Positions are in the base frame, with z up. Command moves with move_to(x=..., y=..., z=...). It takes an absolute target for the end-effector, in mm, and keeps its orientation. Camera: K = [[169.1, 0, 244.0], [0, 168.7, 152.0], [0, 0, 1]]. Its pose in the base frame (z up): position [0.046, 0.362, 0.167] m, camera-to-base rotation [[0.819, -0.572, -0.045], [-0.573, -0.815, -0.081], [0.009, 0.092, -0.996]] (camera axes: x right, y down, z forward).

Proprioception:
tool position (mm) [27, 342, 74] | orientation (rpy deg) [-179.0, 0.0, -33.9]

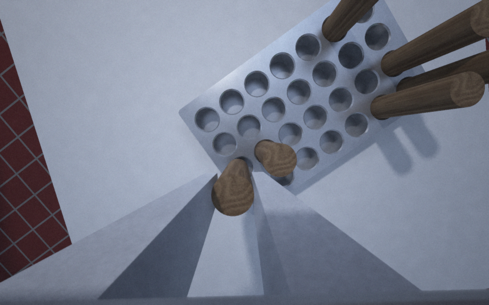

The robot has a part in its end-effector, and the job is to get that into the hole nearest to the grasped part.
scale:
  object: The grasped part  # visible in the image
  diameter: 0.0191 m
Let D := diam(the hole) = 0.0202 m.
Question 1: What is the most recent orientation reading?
[-179.0, 0.0, -33.9]
